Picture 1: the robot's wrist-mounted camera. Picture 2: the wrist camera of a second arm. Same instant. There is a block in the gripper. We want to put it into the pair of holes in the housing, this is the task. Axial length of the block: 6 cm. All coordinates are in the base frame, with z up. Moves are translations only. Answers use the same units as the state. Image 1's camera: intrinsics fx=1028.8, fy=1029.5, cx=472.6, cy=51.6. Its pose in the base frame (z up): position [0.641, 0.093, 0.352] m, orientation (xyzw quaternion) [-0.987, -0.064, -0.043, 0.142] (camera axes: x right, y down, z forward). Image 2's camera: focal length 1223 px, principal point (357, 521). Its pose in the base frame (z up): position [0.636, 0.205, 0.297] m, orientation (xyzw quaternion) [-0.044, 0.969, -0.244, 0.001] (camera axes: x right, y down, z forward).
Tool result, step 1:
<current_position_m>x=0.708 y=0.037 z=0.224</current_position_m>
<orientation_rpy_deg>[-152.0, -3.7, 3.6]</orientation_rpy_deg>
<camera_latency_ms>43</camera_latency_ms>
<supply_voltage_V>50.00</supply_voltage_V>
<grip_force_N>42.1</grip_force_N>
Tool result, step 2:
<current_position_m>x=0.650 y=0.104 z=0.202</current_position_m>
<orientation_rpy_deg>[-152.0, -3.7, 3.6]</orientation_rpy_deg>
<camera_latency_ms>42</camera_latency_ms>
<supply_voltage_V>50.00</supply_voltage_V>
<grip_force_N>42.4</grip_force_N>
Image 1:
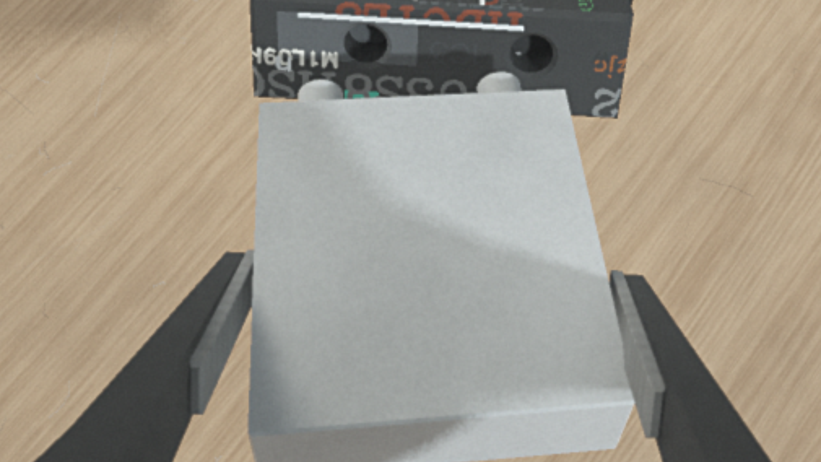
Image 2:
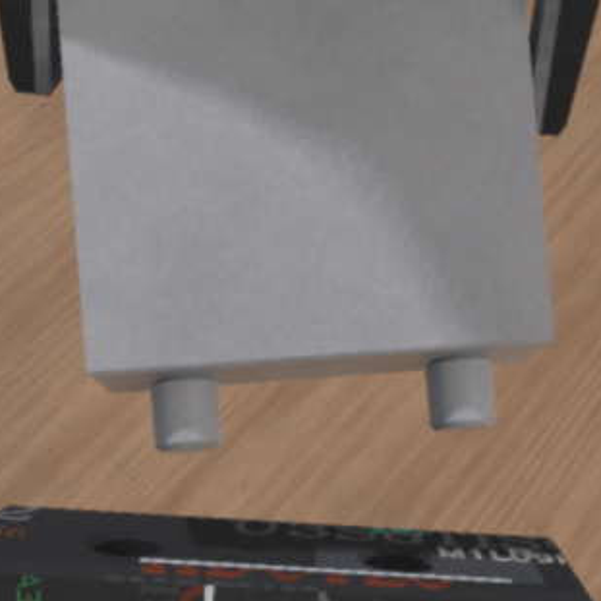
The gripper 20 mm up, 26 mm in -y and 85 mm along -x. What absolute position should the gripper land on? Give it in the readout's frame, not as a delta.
x=0.565 y=0.078 z=0.222
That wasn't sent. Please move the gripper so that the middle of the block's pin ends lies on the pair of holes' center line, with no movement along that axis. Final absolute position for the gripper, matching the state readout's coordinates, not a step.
x=0.656 y=0.105 z=0.203
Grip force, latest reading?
42.4 N
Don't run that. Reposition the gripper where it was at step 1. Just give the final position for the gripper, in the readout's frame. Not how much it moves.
x=0.708 y=0.037 z=0.224
